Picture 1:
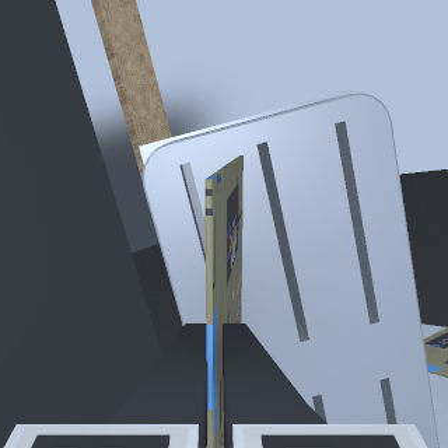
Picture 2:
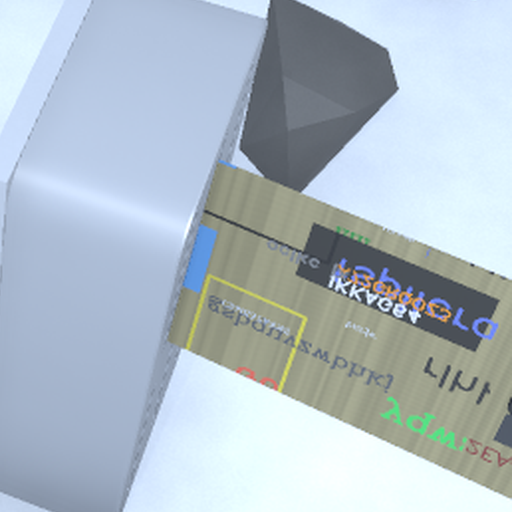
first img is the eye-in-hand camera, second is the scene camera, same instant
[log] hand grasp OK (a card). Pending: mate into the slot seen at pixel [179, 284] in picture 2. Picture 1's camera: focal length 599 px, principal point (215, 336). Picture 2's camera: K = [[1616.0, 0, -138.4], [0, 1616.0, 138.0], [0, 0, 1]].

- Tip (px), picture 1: (240, 258)
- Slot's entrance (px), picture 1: (211, 266)
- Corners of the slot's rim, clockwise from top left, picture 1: (179, 164), (189, 162), (240, 357), (230, 359)
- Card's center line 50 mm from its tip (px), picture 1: (227, 309)
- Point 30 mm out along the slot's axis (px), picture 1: (216, 294)
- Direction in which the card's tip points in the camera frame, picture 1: [0.09, -0.32, 0.94]
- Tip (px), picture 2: (191, 254)
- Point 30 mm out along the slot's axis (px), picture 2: (318, 331)
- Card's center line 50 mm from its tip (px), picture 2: (416, 352)
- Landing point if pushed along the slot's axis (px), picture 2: (190, 254)
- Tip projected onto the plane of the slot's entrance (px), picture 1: (240, 258)
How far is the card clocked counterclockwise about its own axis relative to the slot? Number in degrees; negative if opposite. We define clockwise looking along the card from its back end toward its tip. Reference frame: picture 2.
-14
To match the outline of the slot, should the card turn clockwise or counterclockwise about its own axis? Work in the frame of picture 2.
Counterclockwise
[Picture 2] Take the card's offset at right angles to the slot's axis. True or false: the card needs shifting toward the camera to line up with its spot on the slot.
True
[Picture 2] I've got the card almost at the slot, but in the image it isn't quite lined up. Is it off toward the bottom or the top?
top
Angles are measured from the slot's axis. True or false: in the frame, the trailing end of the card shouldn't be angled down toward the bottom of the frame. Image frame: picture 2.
True
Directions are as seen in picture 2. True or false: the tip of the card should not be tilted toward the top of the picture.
True
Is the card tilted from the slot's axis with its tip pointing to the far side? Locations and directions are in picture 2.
Yes
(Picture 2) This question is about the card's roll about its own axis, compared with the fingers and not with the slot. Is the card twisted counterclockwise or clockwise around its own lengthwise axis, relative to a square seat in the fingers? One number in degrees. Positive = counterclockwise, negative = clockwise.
0
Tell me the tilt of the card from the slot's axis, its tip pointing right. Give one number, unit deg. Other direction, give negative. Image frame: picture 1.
+8
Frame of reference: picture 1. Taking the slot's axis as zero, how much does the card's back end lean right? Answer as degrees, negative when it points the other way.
-8
